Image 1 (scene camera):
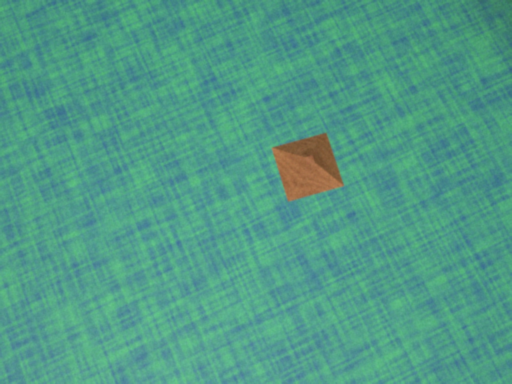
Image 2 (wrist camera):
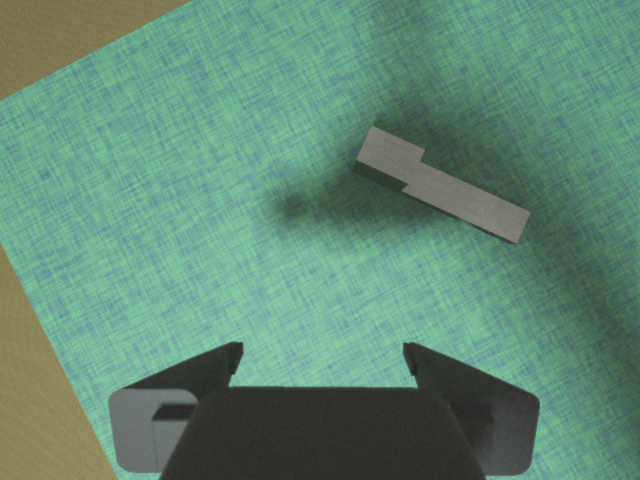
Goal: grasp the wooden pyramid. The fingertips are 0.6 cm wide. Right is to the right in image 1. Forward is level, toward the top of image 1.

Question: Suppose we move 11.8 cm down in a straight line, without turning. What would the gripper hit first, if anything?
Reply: The table
